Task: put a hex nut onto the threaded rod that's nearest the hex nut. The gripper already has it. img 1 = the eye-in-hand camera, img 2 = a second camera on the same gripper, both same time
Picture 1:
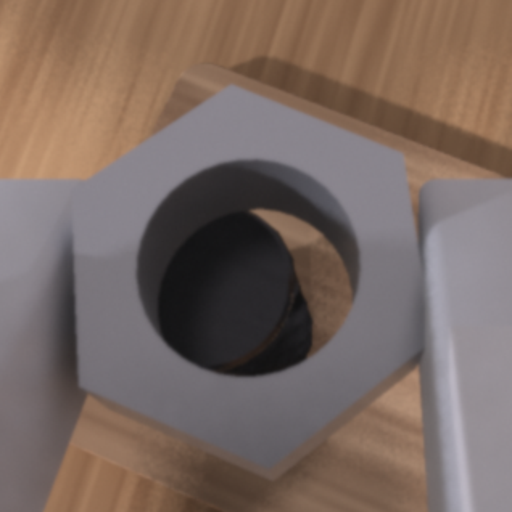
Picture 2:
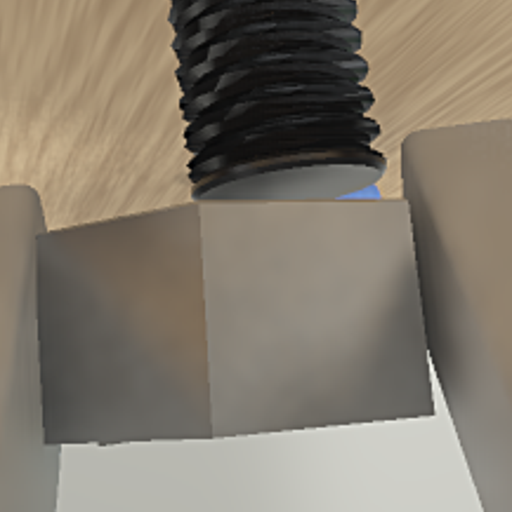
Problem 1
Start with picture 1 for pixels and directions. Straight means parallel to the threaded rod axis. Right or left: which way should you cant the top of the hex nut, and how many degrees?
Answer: Left, 4 degrees
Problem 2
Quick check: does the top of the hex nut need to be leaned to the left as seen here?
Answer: Yes.
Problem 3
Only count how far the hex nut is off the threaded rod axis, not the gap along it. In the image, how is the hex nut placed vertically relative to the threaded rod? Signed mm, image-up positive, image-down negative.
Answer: -3 mm
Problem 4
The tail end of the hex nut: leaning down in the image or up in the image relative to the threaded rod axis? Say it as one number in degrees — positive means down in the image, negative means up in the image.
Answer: -2
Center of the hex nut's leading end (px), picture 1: (255, 302)
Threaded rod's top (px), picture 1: (207, 283)
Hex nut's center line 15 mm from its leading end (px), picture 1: (249, 269)
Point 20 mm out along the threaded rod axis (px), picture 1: (177, 243)
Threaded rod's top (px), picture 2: (289, 189)
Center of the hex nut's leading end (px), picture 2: (234, 228)
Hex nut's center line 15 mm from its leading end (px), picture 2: (246, 400)
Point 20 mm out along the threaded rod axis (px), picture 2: (323, 407)
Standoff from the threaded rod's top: 3 mm
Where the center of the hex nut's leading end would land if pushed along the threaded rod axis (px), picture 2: (229, 191)
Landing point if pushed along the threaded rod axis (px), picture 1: (258, 307)
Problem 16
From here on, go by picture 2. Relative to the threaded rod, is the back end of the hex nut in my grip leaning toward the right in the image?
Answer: No
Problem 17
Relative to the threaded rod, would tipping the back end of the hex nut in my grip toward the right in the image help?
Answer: Yes
